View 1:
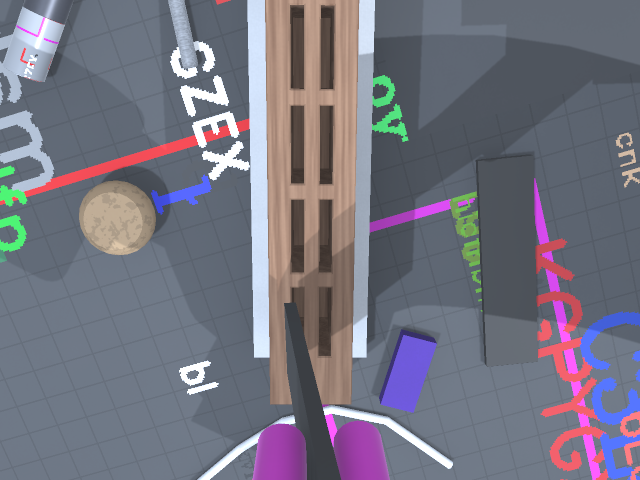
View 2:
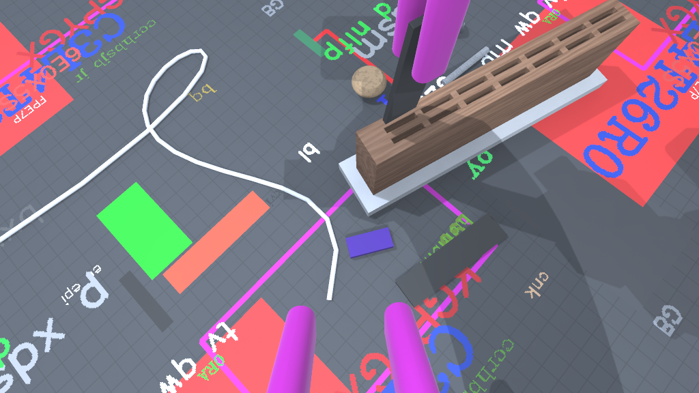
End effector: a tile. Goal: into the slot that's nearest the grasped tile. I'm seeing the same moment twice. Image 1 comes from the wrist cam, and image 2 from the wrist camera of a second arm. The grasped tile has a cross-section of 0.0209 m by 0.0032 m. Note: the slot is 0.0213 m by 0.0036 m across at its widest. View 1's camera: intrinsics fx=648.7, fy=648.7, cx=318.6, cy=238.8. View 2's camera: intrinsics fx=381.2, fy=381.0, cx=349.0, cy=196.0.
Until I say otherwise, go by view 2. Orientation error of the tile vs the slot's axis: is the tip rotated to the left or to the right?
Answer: left
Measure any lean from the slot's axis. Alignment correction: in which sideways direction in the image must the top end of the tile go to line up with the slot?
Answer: Left
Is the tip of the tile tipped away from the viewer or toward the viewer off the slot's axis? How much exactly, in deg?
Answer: 4 deg away
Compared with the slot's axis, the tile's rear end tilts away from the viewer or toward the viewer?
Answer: toward
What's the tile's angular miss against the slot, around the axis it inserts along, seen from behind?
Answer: 2 degrees counterclockwise
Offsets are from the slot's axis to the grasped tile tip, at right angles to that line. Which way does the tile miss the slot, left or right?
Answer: left
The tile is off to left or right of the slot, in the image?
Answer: Left
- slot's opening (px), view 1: [297, 322]
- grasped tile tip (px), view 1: [291, 338]
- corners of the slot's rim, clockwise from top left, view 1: [291, 287], [303, 287], [303, 356], [291, 356]
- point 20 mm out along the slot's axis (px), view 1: [296, 349]
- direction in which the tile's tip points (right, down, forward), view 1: [-0.12, -0.23, 0.97]
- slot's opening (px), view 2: [401, 122]
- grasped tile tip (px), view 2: [399, 113]
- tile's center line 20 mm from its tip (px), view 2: [405, 97]
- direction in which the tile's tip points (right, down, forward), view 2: [-0.03, 0.22, 0.98]
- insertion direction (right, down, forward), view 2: [0.02, 0.31, 0.95]
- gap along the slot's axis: 8.8 mm
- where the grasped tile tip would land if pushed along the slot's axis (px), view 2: [397, 121]
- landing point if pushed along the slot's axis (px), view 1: [292, 326]
